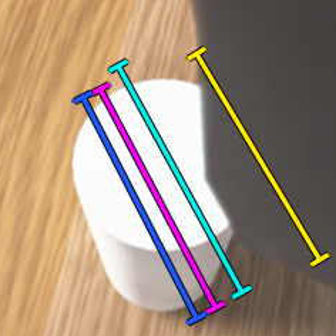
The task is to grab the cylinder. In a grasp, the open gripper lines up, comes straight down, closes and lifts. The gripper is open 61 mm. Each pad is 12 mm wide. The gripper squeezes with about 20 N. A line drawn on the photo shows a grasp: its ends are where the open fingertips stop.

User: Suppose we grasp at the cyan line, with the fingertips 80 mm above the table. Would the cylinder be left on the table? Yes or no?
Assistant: No
